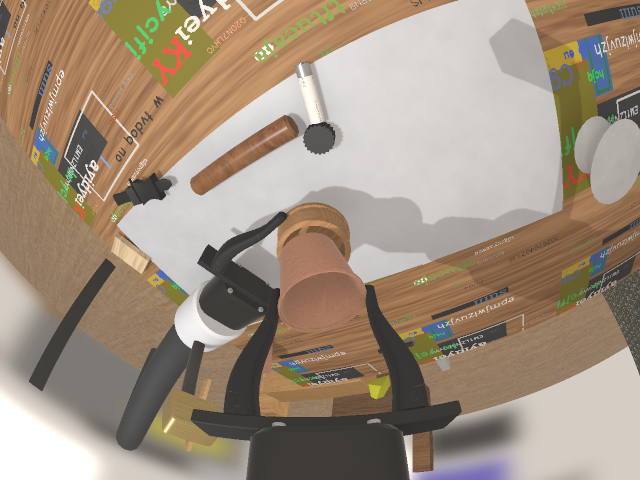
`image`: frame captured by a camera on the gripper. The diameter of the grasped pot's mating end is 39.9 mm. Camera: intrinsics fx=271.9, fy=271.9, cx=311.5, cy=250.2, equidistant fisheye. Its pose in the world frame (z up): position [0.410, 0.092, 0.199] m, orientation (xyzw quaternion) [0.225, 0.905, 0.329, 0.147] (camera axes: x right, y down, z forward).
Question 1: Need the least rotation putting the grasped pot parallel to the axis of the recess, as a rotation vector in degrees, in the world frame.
[7, 9, 1]
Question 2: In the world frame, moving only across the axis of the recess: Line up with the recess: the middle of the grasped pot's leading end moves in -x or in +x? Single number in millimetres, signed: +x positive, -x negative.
-3
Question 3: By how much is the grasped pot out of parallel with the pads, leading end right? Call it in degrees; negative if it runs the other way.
-11
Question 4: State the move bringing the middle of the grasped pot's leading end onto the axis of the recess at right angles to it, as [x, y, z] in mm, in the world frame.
[-2.9, 1.6, -0.4]
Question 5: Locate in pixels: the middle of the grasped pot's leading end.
[308, 257]
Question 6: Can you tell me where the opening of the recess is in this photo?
[313, 252]
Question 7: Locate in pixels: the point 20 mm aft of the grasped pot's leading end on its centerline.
[314, 276]
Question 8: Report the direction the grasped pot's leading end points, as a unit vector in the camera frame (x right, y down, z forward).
[-0.19, -0.59, 0.78]
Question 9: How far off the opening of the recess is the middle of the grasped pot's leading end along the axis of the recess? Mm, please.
5 mm
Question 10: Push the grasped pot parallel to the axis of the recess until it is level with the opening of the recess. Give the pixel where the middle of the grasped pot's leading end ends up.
[308, 252]
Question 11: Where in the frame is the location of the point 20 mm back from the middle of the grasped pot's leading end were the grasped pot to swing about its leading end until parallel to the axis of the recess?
[308, 276]
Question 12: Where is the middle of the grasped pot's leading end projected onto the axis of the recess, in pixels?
[313, 257]
